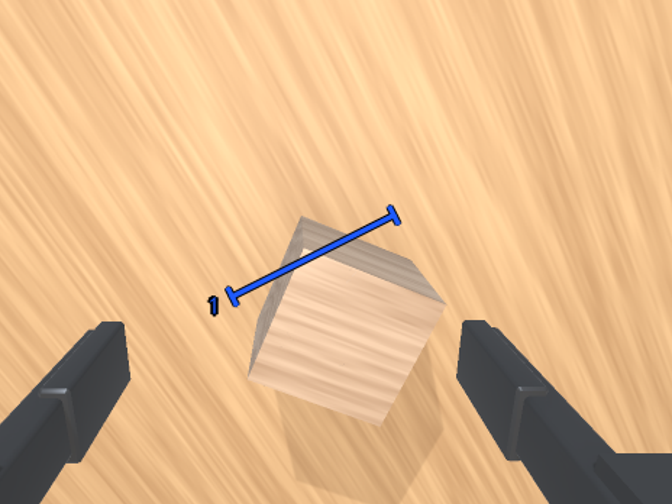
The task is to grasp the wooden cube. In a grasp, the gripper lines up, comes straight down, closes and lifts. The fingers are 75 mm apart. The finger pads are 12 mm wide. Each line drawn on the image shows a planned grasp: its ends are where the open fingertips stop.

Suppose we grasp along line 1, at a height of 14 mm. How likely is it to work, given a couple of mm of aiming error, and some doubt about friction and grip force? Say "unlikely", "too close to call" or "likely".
unlikely
